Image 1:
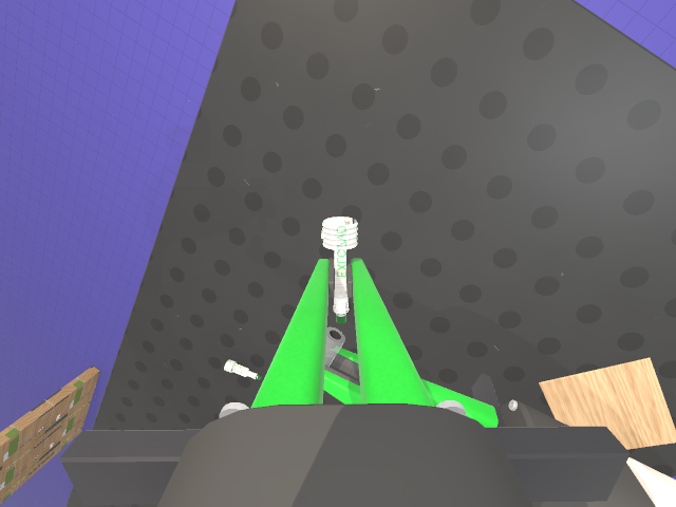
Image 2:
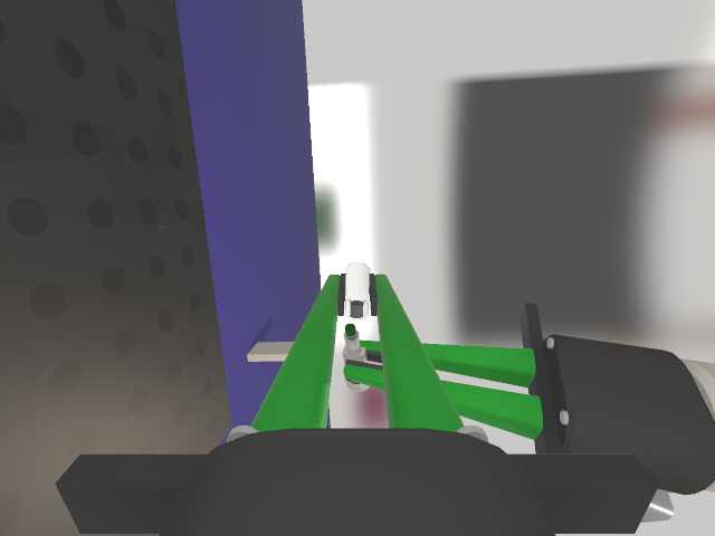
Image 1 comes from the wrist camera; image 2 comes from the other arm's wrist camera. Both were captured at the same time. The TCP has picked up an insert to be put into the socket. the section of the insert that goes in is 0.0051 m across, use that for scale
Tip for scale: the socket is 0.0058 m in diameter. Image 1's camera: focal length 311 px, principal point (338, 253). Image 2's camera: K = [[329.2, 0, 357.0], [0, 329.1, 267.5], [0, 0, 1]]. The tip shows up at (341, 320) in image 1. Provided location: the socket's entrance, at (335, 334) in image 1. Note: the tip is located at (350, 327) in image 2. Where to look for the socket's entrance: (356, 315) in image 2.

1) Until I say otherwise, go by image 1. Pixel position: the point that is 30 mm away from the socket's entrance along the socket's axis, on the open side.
(365, 284)
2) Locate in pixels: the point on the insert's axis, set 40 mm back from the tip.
(340, 241)
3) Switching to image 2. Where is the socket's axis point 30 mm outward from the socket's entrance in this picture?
(355, 373)
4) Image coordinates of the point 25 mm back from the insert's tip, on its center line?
(355, 356)
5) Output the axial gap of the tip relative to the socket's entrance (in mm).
6.5 mm
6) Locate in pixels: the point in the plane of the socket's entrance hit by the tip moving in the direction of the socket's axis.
(350, 314)
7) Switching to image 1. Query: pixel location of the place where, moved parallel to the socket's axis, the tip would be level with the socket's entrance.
(335, 330)
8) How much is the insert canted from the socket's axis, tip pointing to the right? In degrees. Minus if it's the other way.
25.9
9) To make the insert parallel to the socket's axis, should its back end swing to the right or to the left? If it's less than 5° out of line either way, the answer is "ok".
Right
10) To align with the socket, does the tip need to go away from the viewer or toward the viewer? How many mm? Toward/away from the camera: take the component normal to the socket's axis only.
Toward, 2.8 mm
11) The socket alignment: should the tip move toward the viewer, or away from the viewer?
Toward
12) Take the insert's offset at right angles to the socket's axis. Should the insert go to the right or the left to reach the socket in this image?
The right
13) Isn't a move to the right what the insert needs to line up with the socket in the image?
Yes
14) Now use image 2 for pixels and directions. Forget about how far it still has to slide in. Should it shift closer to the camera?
Yes
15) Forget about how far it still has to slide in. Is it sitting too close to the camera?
No
